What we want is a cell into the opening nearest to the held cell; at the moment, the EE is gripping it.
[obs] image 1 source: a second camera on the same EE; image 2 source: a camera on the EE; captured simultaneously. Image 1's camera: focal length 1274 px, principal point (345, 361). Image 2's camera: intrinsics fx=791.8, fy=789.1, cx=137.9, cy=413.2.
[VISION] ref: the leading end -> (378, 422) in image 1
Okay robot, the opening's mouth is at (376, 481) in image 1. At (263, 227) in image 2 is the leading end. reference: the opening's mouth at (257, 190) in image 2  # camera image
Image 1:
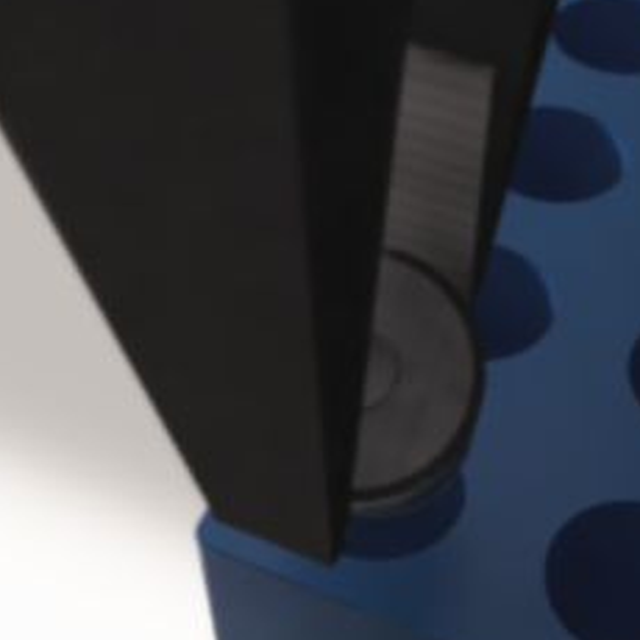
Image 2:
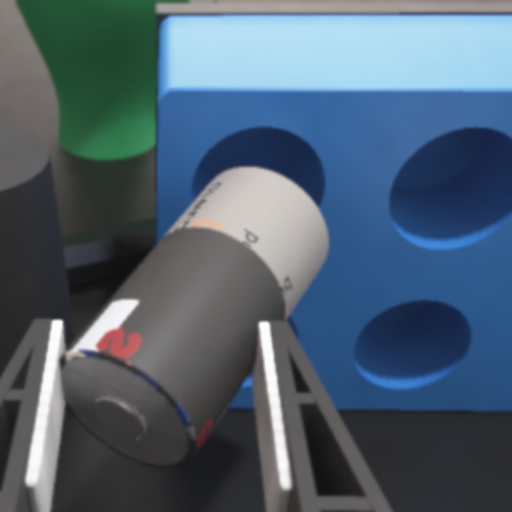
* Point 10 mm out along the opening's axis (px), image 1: (377, 440)
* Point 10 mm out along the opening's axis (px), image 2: (261, 216)
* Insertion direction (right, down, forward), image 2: [0.03, -0.69, 0.72]
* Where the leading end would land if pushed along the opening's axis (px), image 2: (257, 190)
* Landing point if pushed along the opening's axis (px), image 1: (376, 481)
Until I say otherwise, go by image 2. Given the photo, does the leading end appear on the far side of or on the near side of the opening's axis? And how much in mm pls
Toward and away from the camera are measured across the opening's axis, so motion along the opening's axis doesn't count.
0.0 mm
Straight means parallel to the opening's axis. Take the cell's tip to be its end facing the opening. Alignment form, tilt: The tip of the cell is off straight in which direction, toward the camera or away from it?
The tip is off straight by 2° toward the camera.
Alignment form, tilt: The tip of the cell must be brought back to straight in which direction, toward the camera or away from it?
The tip must be brought back 2° away from the camera.
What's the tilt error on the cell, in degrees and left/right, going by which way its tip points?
31° right
